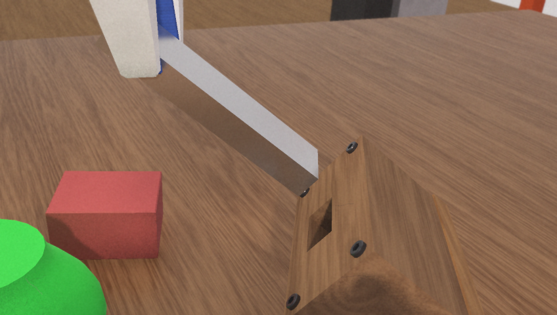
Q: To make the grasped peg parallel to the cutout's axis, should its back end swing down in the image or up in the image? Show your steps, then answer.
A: Tip at (308, 172)
50 mm back along its center line: (209, 96)
If it were straight, that would be at (210, 92)
The difference has a component of 4.5 px down in the image
At about 2.66 px/mm, that's 4.5 / 2.66 = 1.7 mm
Its back end leans asin(1.7 / 50) = 2° that way, so its tip points up in the image
Answer: Up

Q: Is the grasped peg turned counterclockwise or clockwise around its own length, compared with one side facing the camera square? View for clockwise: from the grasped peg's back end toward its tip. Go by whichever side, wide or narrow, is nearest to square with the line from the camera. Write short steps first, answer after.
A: Across its tip, its midline runs from (299, 180) to (318, 163)
Square to the camera, that would run from (299, 183) to (316, 161)
So it's rolled about 26° clockwise
Answer: Clockwise

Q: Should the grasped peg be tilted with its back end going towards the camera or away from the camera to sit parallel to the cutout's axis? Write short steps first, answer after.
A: If it were straight, the grasped peg would be seen about 73° from end-on
It's seen about 68° from end-on
Its back end leans 73 - 68 = 5° towards the camera, so its tip points away from the camera
Answer: Away

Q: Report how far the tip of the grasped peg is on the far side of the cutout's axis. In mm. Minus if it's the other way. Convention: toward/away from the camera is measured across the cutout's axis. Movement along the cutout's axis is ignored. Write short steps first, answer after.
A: Tip at (308, 172), cutout at (319, 223)
Gap along the axis ≈ 11.5 mm
Pushed straight in, it lands at (329, 189)
Its miss has a component of 14.0 px away from the camera
Scale that way ≈ 0.9 px/mm
Offset = 14.0 / 0.9 = 15.6 mm
Answer: 15.6

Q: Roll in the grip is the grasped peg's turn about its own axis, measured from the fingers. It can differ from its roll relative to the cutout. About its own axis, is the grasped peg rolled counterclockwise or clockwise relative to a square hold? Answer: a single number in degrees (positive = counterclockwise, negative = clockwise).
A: -2

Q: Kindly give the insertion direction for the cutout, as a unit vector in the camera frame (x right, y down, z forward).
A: [0.75, 0.61, 0.25]

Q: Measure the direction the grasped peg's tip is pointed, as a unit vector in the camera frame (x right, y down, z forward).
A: [0.75, 0.57, 0.33]

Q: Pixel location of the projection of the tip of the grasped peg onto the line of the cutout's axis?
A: (297, 205)
